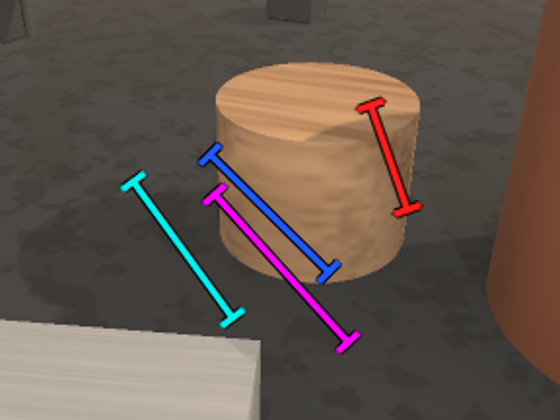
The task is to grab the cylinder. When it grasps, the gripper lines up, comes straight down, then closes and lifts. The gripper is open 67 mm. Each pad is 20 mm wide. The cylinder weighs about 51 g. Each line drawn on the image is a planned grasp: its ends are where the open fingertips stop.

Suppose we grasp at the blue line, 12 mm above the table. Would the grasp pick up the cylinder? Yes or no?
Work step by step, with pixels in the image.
Open fingertips: [210, 154] and [328, 272]
Way in: clear.
The fingers overlap it by 28 mm from their tips.
Width at the pads: 49 mm
Once gripped, the pads press on it about 15° from head-on.
Weight: about 51 g
Center of mass: [313, 165], 18 mm horizontally from the middle of where it's gripped
The pads can hold that.
Answer: Yes
